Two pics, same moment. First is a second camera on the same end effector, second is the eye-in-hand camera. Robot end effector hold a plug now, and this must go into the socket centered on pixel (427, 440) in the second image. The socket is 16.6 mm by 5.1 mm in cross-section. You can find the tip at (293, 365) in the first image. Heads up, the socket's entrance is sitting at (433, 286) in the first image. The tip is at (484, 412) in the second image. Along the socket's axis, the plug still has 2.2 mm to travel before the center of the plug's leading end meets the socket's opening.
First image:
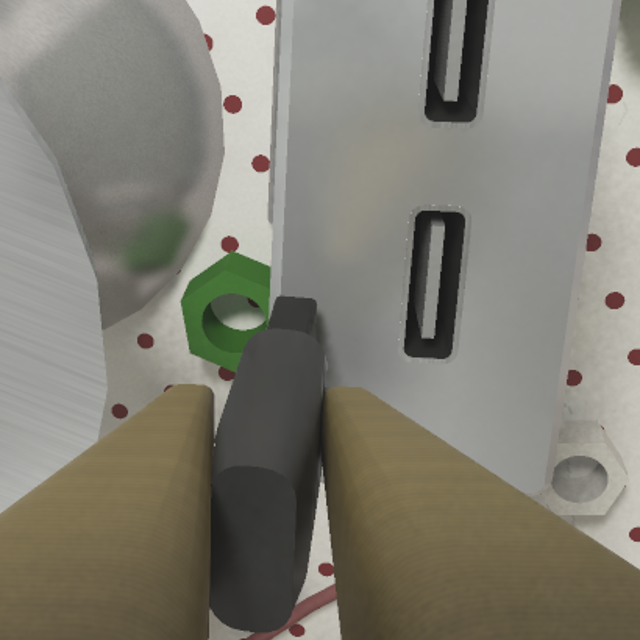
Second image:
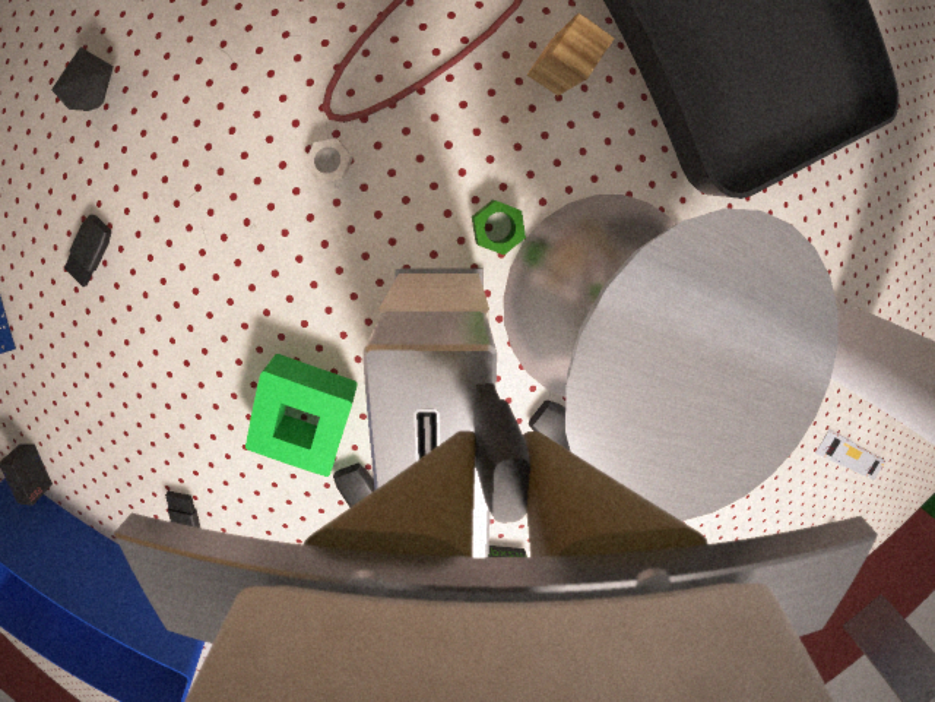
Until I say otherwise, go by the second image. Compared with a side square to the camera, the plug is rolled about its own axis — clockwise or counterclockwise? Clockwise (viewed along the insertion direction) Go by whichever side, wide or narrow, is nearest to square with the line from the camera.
Clockwise
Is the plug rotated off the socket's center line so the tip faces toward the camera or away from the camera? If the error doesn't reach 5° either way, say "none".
none
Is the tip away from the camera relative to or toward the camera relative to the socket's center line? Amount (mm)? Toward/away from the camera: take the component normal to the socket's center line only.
Toward, 8.6 mm
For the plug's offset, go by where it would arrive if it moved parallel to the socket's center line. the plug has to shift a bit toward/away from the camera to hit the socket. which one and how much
away, 8.6 mm
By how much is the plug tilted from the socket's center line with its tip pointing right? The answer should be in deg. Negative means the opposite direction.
-5.1
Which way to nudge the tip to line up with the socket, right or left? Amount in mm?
Left, 14.2 mm
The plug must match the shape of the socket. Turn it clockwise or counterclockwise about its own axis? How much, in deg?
Clockwise, 0.7°
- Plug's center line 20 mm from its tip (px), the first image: (269, 470)
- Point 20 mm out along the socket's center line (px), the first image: (459, 380)
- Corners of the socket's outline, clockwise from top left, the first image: (415, 209), (466, 212), (451, 359), (402, 356)
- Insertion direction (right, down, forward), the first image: [0.08, -0.32, 0.94]
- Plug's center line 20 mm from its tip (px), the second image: (499, 458)
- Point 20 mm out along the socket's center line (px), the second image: (424, 487)
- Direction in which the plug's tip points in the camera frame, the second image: [-0.15, -0.34, 0.93]
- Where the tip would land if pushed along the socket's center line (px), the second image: (483, 408)
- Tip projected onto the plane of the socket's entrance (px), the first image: (294, 355)
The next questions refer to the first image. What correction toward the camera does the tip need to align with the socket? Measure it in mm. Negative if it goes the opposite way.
6.6
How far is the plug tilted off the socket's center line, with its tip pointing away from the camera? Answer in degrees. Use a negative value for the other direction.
1.3
